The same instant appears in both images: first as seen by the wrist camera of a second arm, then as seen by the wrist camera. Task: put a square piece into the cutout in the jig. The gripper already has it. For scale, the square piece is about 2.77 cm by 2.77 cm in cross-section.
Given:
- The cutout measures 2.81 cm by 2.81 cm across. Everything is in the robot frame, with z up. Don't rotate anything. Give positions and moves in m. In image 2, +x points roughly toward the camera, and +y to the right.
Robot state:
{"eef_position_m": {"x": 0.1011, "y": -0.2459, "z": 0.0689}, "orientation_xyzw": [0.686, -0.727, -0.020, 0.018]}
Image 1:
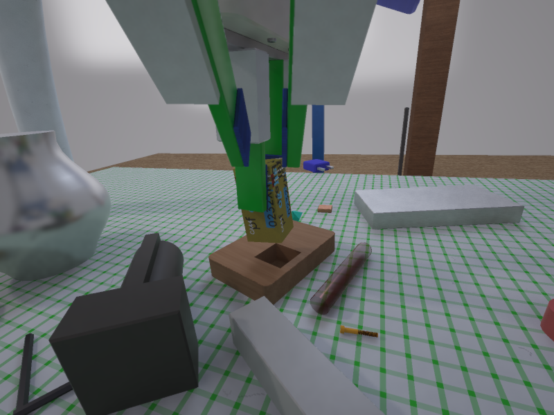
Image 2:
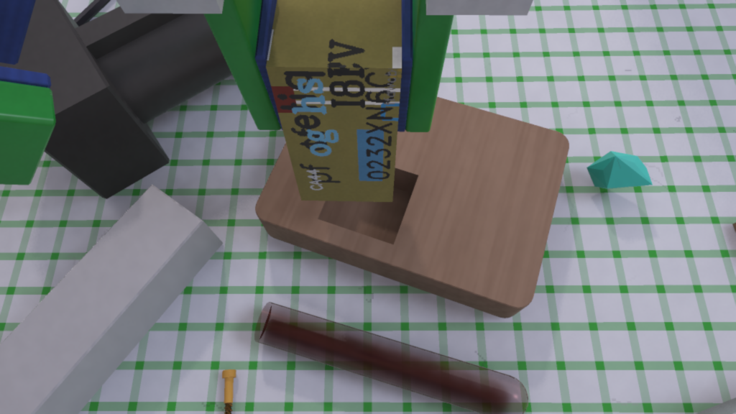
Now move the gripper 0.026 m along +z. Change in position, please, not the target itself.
{"x": 0.0000, "y": 0.0000, "z": 0.0260}
